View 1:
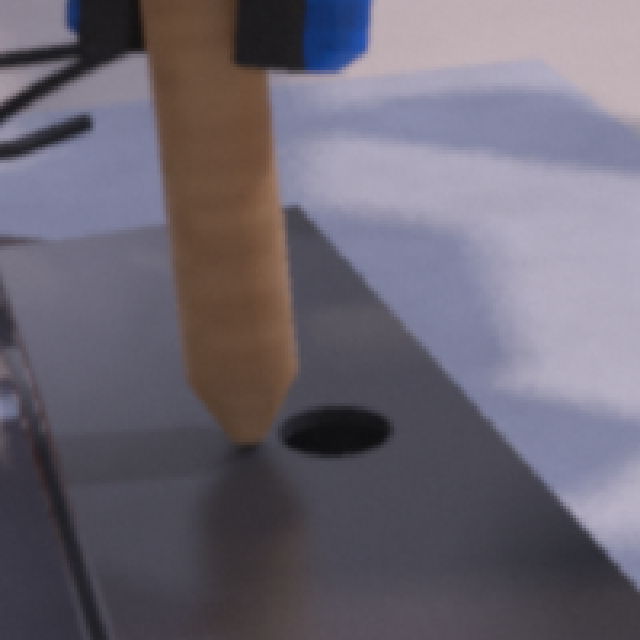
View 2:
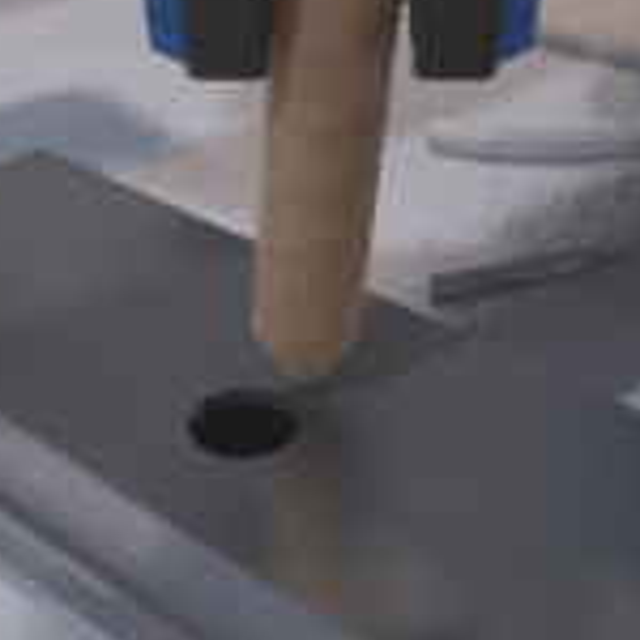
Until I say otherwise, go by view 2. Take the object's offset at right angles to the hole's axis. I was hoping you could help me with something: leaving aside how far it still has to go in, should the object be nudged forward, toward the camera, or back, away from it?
forward
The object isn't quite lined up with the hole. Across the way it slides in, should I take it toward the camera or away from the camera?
toward
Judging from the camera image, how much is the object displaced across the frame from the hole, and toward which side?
5.8 mm toward the right
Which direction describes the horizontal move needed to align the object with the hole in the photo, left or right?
Left
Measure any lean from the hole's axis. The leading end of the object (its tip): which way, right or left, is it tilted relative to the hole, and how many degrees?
Left, 5°
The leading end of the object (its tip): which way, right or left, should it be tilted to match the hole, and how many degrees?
Right, 5°
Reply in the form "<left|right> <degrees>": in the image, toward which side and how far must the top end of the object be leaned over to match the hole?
left 5
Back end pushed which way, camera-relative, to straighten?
Away from the camera.
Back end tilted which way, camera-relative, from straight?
Toward the camera.
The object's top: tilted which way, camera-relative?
Toward the camera.
